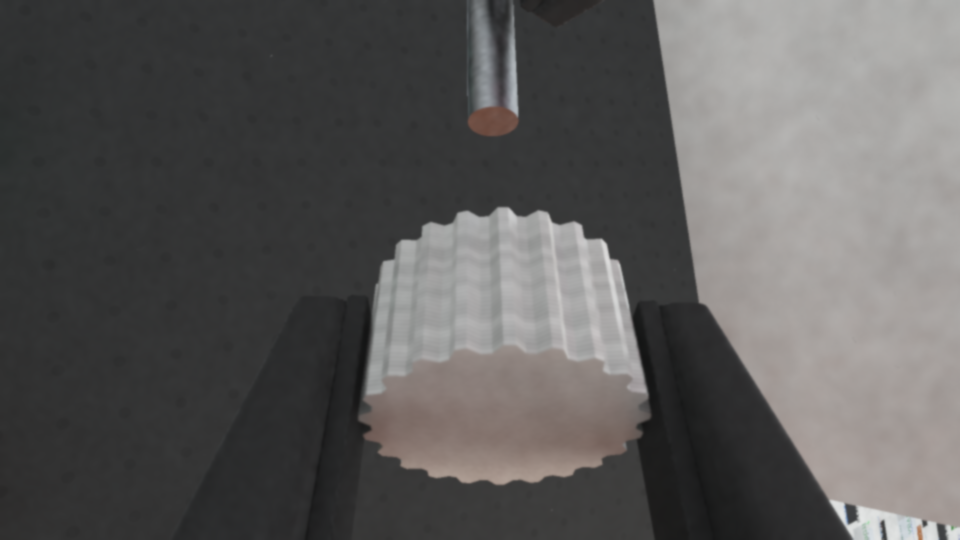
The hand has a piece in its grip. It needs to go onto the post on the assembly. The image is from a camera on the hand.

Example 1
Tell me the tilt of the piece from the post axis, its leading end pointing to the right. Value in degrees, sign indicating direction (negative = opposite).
-0.5

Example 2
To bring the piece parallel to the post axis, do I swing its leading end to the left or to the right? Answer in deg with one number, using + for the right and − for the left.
0.5

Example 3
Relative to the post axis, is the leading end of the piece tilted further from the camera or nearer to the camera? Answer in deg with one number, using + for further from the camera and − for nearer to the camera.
20.1

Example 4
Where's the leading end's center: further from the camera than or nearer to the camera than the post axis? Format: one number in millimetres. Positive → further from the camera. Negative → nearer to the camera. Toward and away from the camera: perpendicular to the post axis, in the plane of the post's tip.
-1.5

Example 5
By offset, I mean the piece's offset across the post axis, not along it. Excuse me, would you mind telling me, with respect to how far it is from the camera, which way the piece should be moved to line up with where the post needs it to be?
Farther from the camera
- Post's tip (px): (493, 121)
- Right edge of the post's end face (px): (518, 120)
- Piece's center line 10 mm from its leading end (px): (501, 365)
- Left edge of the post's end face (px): (468, 122)
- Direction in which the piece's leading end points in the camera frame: [-0.01, -0.75, 0.66]
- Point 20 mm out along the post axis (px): (496, 249)
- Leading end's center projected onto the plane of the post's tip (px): (494, 115)
